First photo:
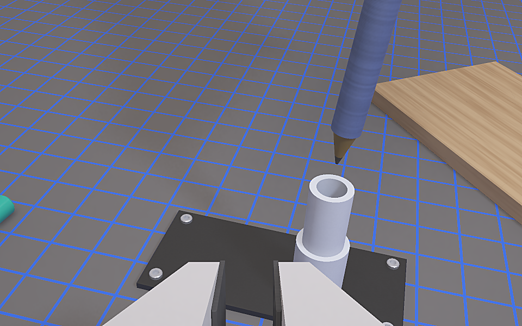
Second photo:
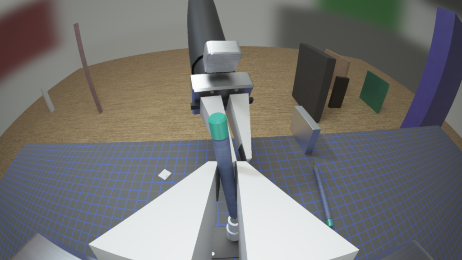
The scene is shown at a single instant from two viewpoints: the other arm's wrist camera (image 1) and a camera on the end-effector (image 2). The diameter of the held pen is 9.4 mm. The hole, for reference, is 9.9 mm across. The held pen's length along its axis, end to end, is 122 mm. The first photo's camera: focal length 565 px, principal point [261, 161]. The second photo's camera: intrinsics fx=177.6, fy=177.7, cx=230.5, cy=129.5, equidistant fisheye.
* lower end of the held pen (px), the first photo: [336, 163]
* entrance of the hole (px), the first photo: [331, 188]
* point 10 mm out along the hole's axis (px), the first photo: [336, 162]
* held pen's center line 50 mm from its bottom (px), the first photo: [379, 11]
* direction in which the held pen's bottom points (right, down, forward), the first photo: [-0.15, 0.80, 0.59]
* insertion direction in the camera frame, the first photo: [-0.06, 0.81, 0.58]
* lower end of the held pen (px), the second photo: [235, 219]
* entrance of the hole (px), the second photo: [234, 219]
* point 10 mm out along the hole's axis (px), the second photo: [235, 215]
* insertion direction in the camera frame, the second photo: [0.00, 0.79, 0.62]
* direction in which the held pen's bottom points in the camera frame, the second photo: [0.09, 0.78, 0.62]
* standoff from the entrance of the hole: 8 mm
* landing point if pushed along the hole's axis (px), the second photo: [234, 222]
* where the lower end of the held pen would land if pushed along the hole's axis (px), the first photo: [333, 182]
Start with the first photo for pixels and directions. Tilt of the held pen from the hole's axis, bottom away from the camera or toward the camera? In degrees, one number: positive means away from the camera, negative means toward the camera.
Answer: 0
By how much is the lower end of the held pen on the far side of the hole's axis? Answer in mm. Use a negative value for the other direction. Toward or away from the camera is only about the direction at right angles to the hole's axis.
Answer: 3
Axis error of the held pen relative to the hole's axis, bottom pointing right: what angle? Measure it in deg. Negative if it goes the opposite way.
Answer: -5
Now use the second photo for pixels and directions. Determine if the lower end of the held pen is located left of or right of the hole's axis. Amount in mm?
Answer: 0 mm
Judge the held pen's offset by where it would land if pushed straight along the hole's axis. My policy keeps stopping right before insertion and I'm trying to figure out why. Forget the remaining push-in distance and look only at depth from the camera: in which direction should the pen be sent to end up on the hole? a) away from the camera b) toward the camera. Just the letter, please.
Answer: a
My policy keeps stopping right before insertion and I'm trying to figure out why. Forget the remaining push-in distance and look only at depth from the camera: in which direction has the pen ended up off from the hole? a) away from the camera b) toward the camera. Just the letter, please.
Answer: b
